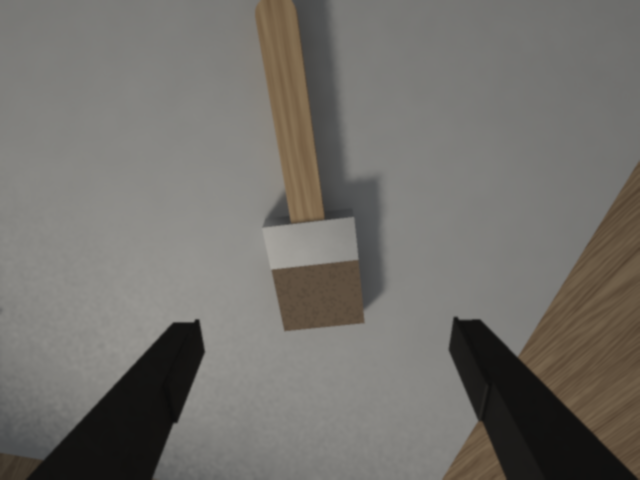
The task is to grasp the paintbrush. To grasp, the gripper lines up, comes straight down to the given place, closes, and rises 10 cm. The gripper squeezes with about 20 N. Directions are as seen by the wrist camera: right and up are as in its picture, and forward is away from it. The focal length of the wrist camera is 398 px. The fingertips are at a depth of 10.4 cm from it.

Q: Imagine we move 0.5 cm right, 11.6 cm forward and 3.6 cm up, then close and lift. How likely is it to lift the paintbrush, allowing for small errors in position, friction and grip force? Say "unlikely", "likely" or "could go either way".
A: unlikely
